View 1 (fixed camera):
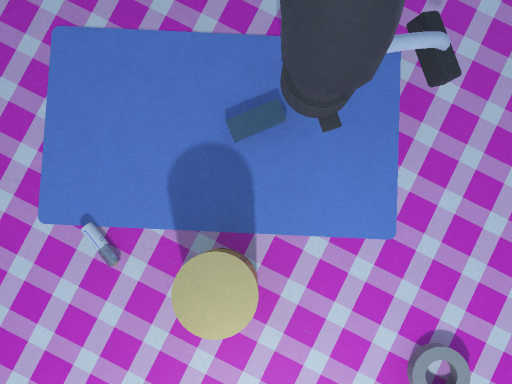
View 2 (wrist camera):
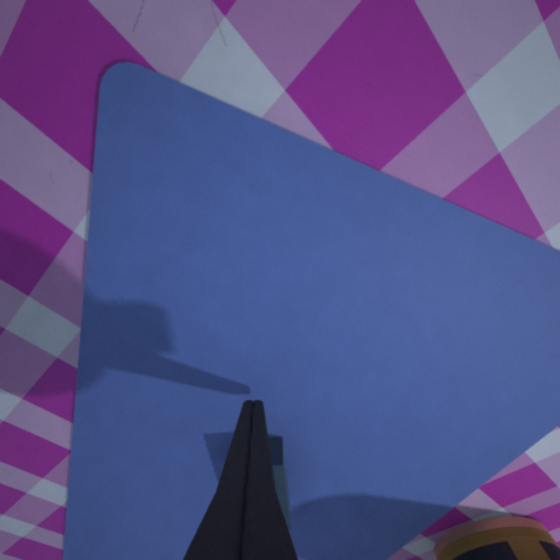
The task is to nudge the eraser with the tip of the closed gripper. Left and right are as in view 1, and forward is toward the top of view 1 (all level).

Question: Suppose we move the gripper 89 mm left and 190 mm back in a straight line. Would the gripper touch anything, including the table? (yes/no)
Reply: yes
